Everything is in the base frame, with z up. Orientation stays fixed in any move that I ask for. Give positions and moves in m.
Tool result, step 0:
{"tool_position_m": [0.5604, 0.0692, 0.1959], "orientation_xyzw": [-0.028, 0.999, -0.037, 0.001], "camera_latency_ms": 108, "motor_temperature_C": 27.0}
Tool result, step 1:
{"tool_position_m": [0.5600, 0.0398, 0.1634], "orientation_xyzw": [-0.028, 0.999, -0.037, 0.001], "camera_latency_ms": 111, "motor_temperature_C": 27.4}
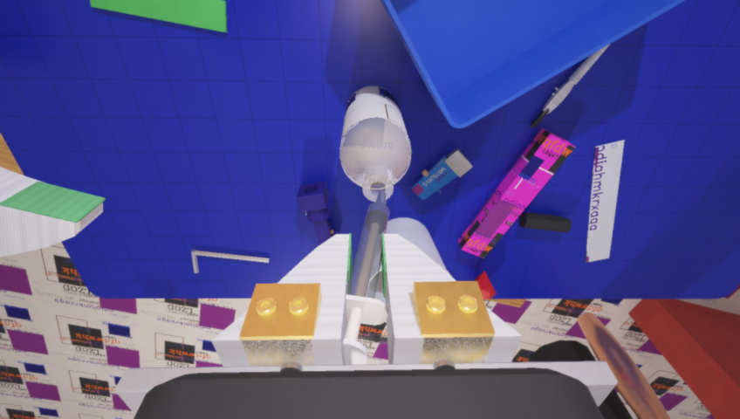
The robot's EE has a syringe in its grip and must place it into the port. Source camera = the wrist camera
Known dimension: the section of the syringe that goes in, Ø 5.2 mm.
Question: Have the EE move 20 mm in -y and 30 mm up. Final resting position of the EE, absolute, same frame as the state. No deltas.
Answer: [0.5600, 0.0198, 0.1934]
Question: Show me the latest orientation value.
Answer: [-0.028, 0.999, -0.037, 0.001]
